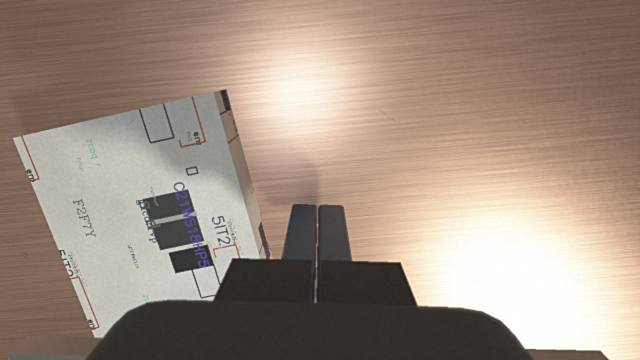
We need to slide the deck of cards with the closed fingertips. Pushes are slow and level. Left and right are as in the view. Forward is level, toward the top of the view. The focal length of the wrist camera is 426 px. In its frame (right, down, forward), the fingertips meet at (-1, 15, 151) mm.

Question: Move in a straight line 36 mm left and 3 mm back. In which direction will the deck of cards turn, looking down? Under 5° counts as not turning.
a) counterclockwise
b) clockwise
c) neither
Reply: c
